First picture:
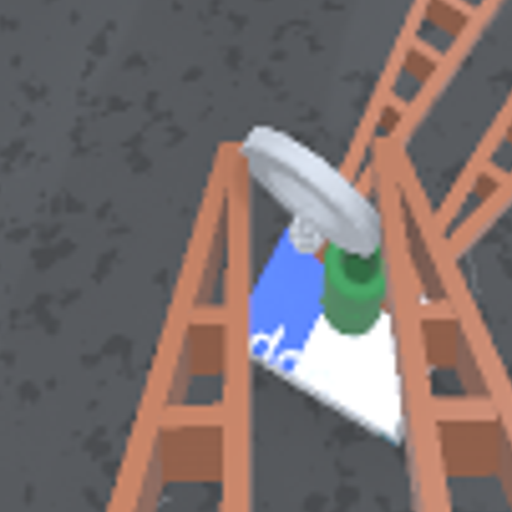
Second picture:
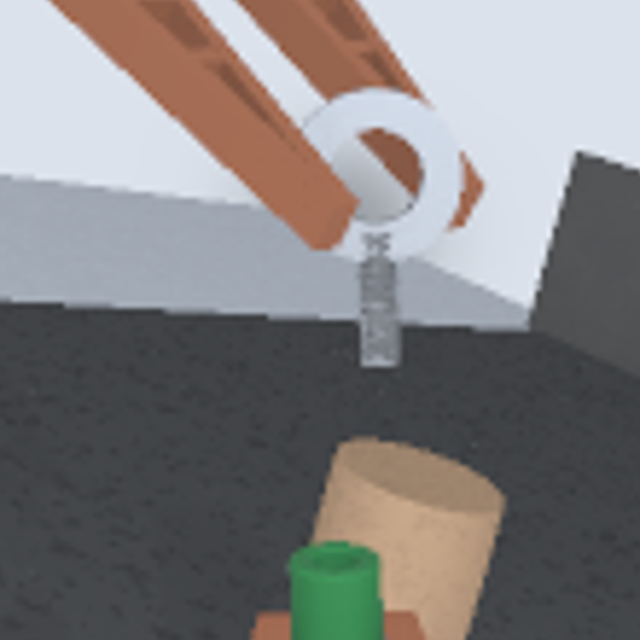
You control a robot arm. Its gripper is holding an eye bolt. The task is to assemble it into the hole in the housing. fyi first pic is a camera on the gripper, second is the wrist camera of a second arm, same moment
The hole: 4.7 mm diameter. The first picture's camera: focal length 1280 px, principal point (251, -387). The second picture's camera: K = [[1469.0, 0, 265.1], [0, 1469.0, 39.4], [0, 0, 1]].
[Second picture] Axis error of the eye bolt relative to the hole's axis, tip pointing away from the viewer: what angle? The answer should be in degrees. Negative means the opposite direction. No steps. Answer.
0
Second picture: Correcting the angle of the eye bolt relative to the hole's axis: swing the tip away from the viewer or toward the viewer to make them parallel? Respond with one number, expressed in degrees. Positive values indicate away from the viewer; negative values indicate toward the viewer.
0
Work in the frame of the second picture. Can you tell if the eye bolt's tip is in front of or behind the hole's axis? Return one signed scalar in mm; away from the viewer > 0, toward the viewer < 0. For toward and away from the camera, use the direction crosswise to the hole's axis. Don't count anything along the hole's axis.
5.3
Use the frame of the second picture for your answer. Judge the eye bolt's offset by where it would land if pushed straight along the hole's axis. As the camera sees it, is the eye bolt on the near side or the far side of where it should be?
the far side
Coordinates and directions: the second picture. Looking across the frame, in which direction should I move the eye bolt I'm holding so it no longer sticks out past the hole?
To the left.
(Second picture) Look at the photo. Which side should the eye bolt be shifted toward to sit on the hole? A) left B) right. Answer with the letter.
A
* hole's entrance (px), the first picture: (359, 261)
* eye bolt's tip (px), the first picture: (306, 236)
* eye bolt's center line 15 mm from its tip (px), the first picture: (309, 201)
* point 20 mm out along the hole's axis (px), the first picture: (367, 220)
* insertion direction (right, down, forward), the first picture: [0.02, 0.63, 0.77]
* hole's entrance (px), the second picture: (335, 557)
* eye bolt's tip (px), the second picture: (379, 362)
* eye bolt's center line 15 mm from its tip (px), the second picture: (376, 211)
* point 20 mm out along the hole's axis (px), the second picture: (330, 351)
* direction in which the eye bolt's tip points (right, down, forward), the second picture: [0.03, 1.00, 0.05]
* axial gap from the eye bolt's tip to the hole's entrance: 17.4 mm
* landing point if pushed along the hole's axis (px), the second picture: (383, 536)
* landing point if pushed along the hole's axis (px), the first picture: (304, 271)
